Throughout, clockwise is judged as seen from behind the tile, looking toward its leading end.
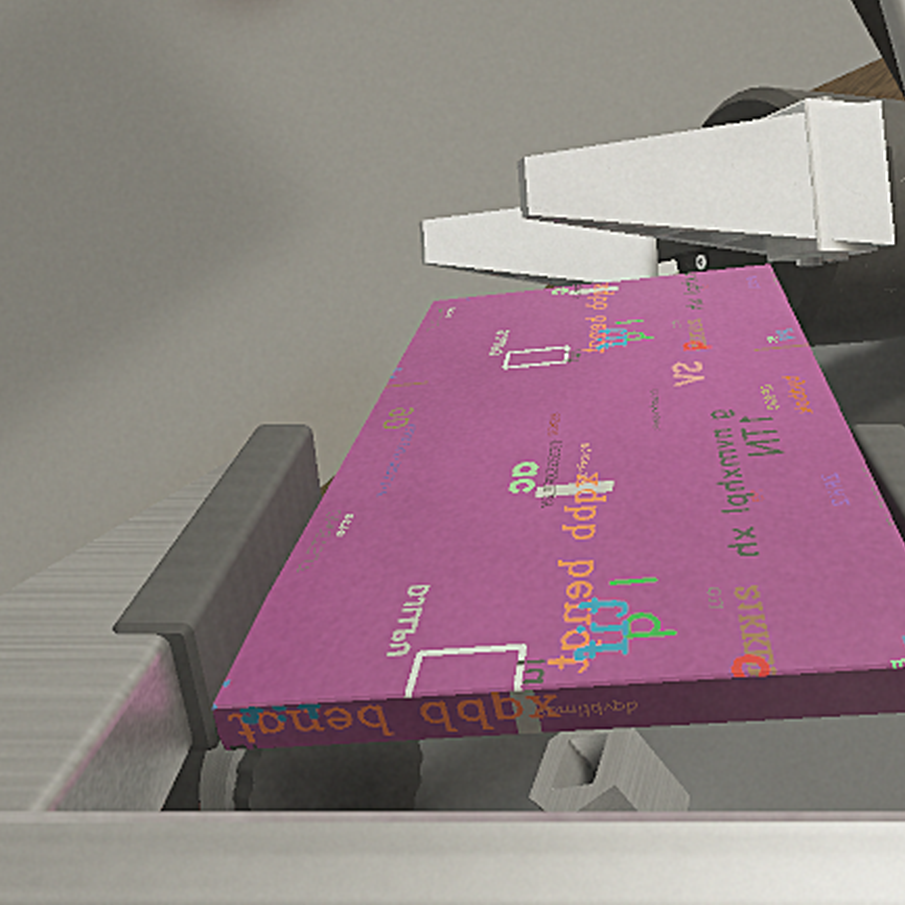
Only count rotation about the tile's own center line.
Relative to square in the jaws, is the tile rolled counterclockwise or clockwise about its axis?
counterclockwise
